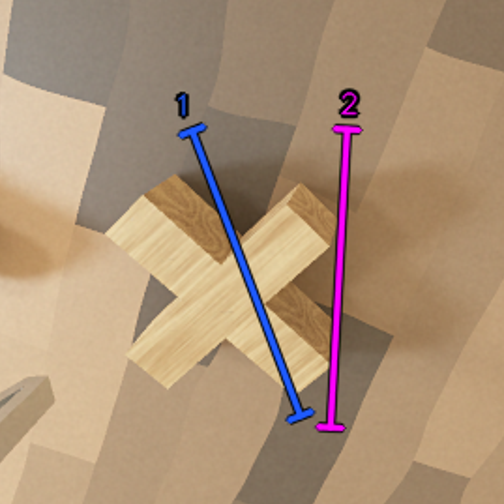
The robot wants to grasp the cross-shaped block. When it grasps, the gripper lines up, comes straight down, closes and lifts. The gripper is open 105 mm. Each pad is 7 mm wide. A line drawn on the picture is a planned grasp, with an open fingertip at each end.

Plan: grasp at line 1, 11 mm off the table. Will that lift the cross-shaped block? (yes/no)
yes
